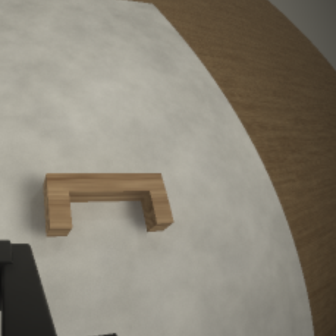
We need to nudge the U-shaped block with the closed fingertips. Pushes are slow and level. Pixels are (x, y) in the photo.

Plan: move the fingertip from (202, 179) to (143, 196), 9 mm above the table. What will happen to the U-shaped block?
It slides along with almost no turn.
